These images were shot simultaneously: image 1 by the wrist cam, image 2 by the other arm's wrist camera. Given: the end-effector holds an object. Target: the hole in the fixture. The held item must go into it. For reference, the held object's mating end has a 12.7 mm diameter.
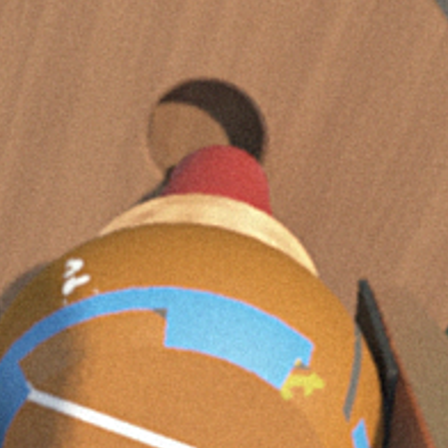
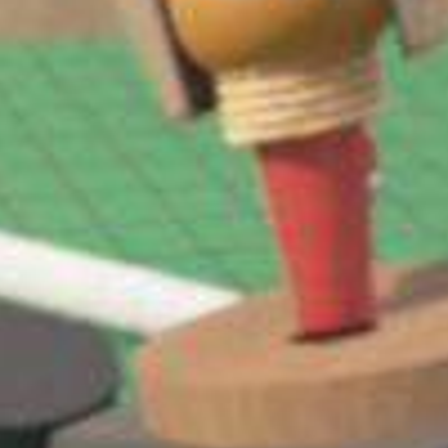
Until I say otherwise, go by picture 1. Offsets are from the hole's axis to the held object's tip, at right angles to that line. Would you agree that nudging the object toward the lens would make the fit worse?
No
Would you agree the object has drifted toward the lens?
No
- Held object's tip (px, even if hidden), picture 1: (219, 191)
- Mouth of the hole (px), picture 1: (204, 140)
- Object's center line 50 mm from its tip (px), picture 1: (178, 414)
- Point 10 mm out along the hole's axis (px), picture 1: (197, 170)
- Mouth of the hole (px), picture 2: (335, 330)
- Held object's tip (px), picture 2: (338, 319)
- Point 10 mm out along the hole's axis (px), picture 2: (325, 267)
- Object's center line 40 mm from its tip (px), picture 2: (298, 63)
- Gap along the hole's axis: 0.2 mm
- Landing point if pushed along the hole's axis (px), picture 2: (338, 320)
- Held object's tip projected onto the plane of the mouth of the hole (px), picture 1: (219, 191)
